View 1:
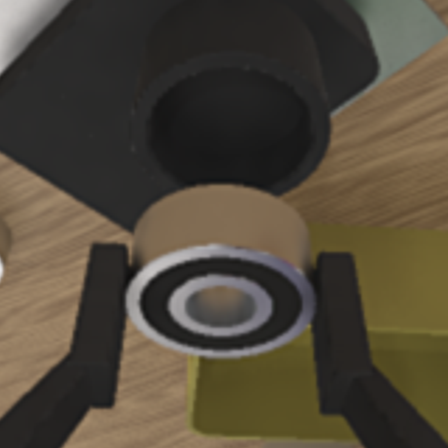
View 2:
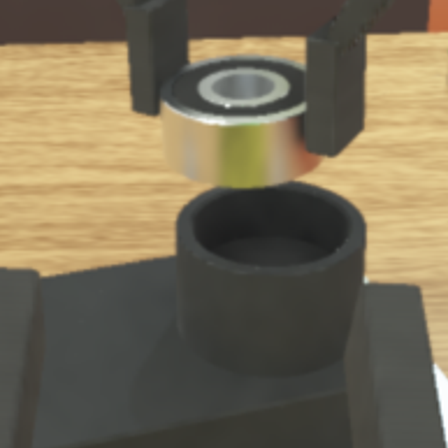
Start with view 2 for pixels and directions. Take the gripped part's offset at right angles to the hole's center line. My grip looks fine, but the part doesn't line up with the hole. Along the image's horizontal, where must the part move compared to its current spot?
To the right of it.
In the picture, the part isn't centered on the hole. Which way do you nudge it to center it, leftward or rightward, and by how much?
Rightward, 6.7 mm
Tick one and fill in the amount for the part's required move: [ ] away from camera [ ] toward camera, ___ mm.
Away from camera, 8.6 mm
